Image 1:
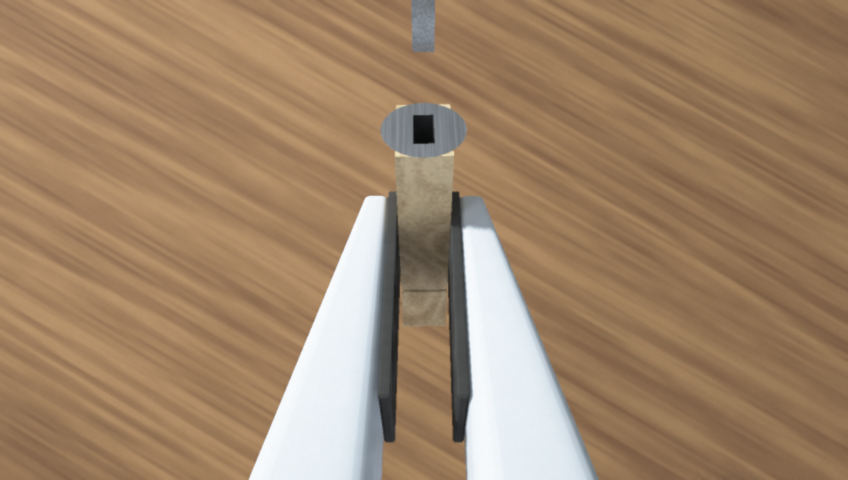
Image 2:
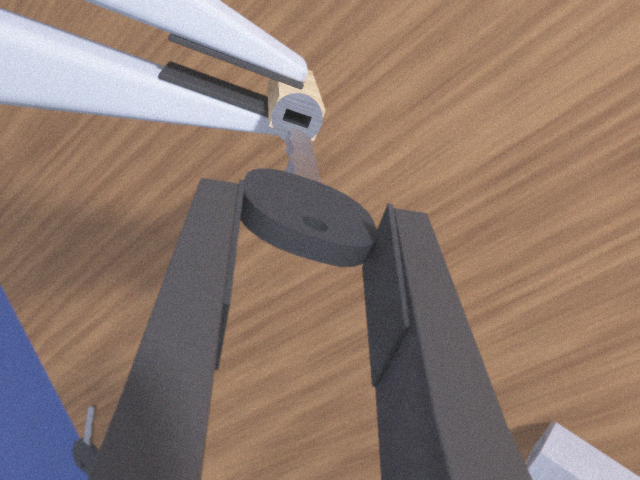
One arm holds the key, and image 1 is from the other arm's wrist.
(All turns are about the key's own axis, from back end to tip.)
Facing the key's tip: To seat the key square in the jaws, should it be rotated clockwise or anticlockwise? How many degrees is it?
clockwise, 10°

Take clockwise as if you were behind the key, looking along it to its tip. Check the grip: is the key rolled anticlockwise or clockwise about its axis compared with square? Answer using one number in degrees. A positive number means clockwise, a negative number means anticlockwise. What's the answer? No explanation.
10

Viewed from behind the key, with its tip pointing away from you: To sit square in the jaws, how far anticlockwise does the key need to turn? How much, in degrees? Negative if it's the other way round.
10

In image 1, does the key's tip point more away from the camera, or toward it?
away

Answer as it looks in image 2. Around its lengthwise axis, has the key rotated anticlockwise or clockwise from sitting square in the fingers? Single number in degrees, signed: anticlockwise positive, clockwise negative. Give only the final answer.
-10
